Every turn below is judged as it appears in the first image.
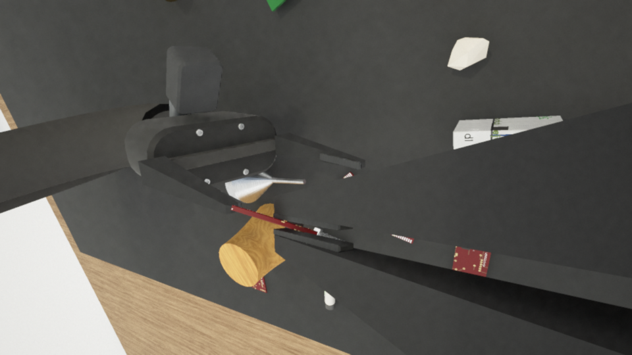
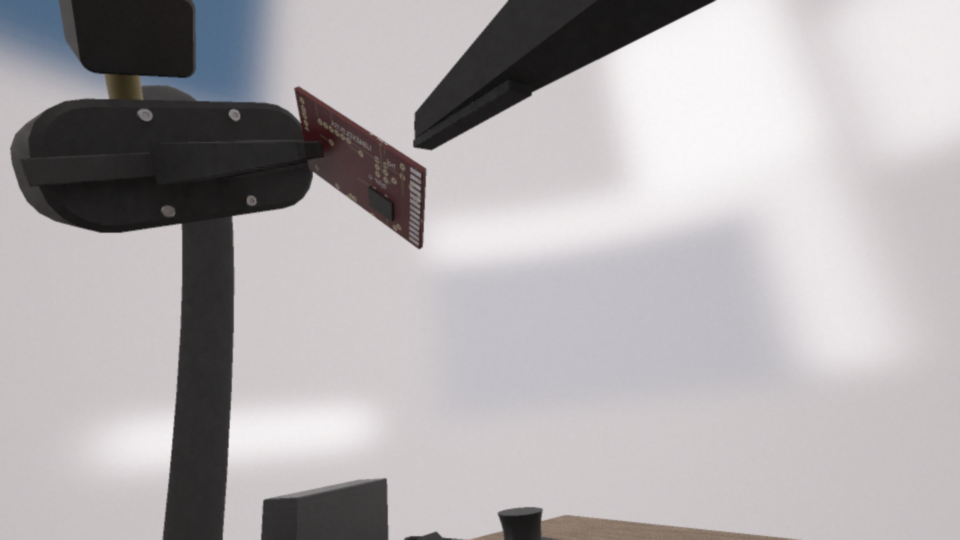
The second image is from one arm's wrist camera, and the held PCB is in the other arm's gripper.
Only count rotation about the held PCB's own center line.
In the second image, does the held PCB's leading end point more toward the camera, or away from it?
toward

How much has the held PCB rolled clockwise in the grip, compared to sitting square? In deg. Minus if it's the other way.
+18
